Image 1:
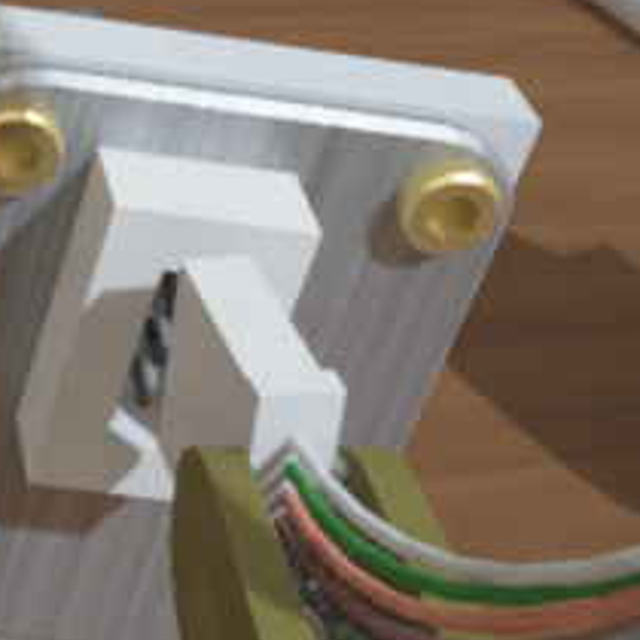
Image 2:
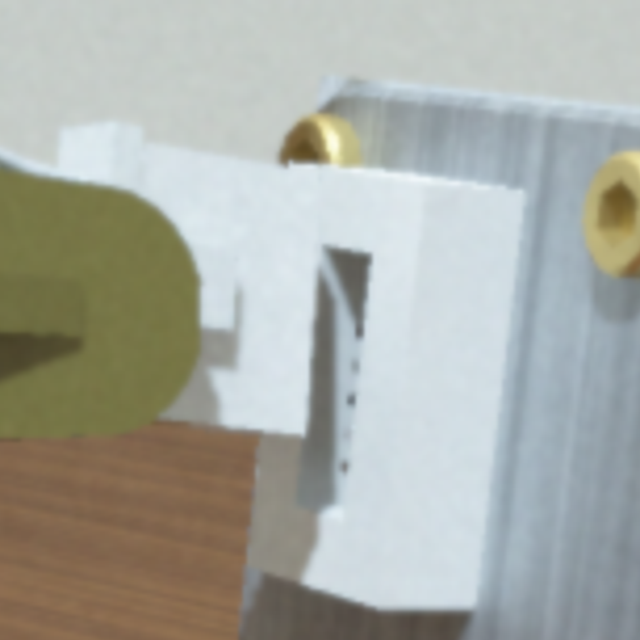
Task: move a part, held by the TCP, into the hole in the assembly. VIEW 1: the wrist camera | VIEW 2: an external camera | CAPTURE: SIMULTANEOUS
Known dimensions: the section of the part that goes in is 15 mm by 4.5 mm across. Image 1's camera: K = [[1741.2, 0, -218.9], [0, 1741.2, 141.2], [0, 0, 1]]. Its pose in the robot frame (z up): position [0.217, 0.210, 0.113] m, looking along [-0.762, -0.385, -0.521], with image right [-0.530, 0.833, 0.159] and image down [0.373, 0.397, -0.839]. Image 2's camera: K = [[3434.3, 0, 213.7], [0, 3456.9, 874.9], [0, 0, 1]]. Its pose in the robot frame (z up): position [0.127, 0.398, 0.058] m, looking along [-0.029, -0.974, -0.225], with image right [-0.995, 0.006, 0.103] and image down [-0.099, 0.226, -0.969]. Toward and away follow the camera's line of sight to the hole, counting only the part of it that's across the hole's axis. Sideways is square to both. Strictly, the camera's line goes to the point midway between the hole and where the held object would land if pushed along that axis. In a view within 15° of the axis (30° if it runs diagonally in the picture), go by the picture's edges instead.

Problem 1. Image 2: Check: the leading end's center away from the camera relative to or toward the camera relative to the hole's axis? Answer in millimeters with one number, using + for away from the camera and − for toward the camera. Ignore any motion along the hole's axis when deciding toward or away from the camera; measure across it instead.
-0.7

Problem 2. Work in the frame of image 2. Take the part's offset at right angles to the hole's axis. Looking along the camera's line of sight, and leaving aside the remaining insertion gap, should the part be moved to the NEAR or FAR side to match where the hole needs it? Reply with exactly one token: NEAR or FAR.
FAR

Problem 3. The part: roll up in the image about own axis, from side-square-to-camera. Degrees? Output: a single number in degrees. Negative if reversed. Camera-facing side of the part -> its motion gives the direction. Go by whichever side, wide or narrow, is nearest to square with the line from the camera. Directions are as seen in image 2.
8

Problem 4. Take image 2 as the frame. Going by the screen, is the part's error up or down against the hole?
The error is up on the screen.

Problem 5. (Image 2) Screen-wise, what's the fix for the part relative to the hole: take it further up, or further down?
Take it further down on the screen.

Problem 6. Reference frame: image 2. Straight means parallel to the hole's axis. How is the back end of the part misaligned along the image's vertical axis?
Tilted up

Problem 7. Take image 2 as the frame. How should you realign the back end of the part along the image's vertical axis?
Tilt it down

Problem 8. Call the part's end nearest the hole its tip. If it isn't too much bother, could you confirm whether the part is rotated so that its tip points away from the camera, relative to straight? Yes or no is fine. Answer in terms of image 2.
Yes

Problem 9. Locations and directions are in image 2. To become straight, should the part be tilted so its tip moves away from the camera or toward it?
It should be tilted so its tip moves toward the camera.

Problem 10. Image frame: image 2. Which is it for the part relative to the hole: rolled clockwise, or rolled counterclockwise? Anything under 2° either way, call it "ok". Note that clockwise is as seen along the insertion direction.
counterclockwise

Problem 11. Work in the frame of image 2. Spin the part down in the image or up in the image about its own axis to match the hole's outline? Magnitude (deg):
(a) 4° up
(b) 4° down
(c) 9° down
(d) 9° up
c
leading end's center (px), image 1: (200, 350)
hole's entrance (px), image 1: (168, 364)
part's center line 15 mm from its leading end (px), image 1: (279, 500)
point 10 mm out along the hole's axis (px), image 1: (197, 463)
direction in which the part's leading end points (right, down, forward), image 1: [-0.10, -0.48, 0.87]
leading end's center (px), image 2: (292, 307)
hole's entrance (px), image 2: (332, 382)
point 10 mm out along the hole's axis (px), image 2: (191, 375)
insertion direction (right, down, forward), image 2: [0.84, -0.04, 0.55]
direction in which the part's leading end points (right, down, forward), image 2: [0.78, 0.01, 0.63]
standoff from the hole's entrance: 3.7 mm
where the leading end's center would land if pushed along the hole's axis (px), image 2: (343, 310)
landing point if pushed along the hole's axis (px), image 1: (189, 316)

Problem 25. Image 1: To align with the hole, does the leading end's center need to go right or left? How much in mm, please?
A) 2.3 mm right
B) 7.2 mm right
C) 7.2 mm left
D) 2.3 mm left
D

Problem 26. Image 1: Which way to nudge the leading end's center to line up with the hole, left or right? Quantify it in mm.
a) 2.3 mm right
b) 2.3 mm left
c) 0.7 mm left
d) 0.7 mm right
b
